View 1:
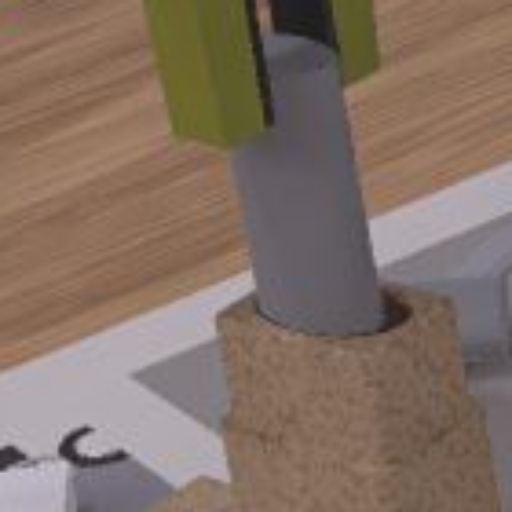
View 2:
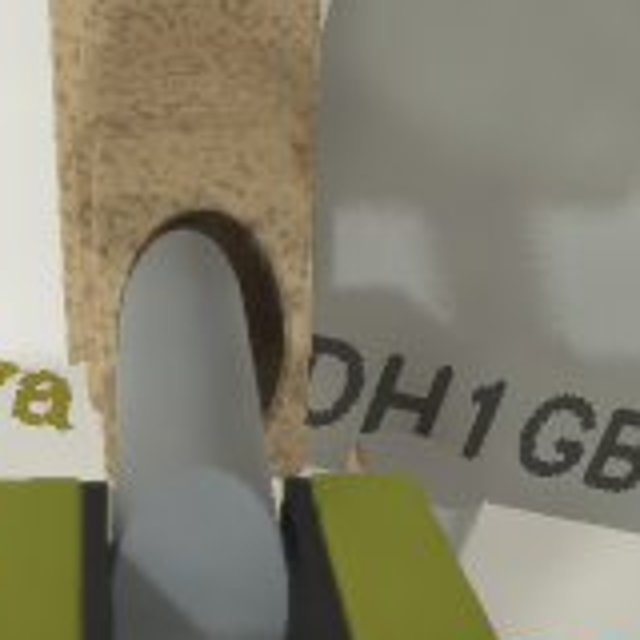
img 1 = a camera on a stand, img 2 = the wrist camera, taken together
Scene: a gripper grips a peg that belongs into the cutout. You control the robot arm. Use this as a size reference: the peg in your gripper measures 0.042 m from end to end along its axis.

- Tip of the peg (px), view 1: (321, 311)
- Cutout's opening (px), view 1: (332, 306)
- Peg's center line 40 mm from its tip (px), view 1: (274, 64)
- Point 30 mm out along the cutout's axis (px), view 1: (300, 121)
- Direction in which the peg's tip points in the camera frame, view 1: [0.15, 0.94, 0.32]
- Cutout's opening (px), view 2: (204, 343)
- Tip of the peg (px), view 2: (181, 344)
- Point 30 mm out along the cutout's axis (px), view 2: (230, 517)
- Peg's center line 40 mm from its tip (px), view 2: (198, 599)
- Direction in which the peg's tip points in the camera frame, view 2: [-0.05, -0.49, 0.87]
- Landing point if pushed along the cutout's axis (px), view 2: (181, 342)
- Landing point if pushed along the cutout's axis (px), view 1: (321, 312)
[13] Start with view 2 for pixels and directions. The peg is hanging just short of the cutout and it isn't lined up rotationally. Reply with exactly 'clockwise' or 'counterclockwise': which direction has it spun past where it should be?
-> clockwise
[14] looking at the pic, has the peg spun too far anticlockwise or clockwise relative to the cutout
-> clockwise
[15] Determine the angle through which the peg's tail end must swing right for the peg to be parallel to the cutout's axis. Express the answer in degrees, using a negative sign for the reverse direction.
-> 1
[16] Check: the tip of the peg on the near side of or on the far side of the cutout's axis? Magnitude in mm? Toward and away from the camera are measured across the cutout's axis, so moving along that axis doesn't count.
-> Near side, 0.4 mm
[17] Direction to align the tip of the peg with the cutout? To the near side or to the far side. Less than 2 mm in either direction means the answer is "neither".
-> neither
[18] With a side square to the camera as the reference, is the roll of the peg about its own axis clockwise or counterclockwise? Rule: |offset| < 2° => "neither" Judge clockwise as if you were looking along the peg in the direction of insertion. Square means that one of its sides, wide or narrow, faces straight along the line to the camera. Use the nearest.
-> Clockwise
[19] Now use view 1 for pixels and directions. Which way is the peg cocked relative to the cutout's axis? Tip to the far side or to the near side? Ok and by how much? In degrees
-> Far side, 1°
